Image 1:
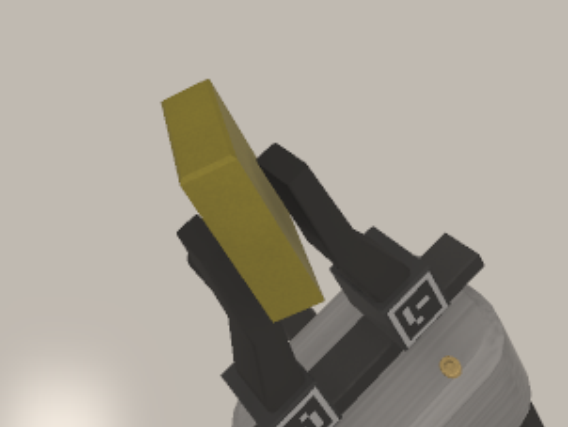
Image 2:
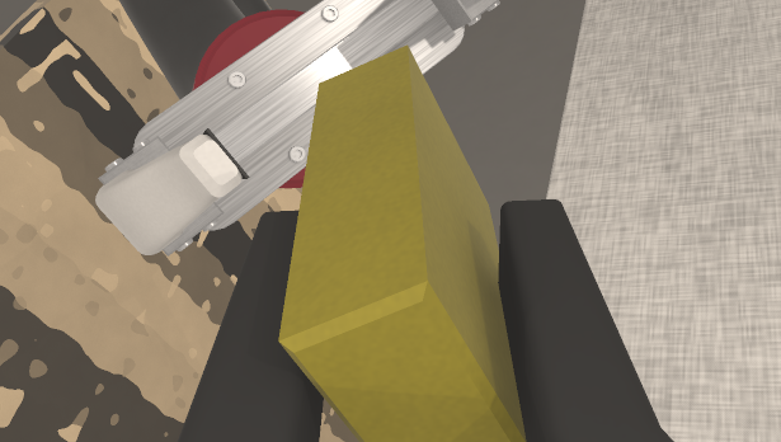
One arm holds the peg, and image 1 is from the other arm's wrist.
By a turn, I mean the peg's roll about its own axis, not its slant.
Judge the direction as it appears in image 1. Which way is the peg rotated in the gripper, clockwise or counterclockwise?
Clockwise

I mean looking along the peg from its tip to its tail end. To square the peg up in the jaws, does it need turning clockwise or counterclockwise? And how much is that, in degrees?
23.3° counterclockwise

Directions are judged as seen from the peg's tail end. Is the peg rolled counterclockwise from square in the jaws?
Yes

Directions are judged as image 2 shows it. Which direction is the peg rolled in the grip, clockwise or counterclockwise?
Counterclockwise
